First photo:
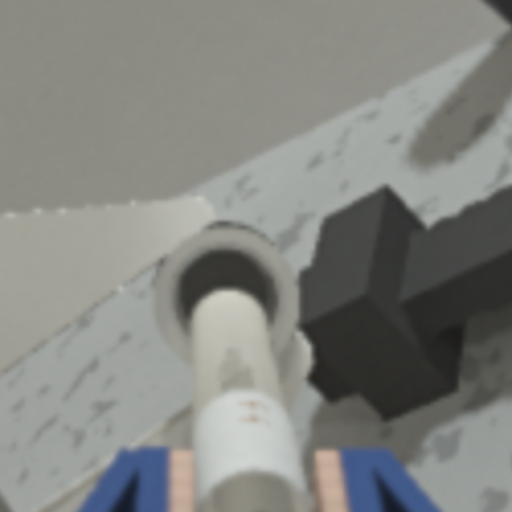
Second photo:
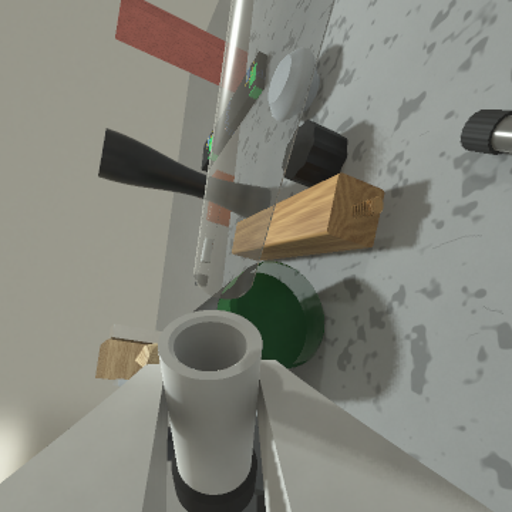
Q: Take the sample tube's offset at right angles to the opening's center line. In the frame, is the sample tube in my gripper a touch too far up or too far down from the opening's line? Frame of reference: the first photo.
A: down
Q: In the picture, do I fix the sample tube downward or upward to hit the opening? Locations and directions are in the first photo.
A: Fix it upward in the picture.
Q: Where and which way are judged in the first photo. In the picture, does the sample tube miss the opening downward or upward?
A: It misses downward in the picture.
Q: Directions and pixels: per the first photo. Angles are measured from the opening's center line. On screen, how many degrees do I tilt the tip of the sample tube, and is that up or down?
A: 11°, down
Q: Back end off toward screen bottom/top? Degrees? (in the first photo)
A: Toward screen bottom, 11°
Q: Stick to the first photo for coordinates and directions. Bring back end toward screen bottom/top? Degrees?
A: Toward screen top, 11°
